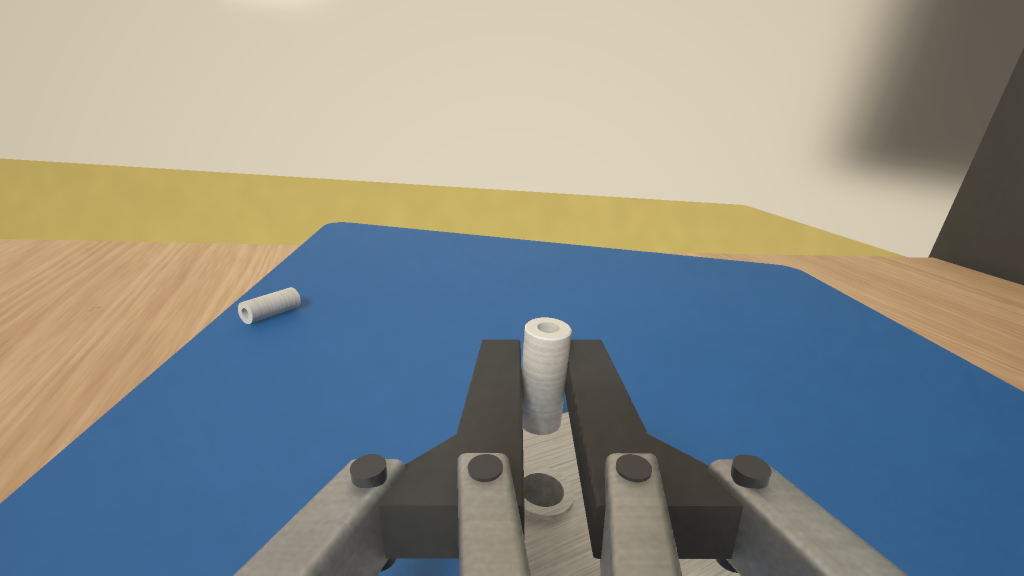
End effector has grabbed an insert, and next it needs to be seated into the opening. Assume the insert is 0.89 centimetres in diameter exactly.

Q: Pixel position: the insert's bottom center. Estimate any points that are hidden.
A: [539, 420]
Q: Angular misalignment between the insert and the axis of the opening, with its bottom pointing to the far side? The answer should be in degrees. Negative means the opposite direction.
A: 3
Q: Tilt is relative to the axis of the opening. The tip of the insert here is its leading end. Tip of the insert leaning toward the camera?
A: No
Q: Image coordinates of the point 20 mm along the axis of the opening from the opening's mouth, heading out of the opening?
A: [556, 411]
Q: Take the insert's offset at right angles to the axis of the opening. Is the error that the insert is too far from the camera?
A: Yes
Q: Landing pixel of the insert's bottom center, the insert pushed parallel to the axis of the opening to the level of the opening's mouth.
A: [529, 479]
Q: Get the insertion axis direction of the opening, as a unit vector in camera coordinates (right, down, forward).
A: [-0.12, 0.92, 0.36]
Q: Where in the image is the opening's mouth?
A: [542, 489]
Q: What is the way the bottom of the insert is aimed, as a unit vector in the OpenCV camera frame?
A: [-0.05, 0.92, 0.40]
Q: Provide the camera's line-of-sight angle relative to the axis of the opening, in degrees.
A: 47
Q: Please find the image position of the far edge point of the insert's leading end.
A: [542, 407]
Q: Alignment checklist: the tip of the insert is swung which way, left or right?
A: right
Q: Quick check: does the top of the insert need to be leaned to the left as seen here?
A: No.
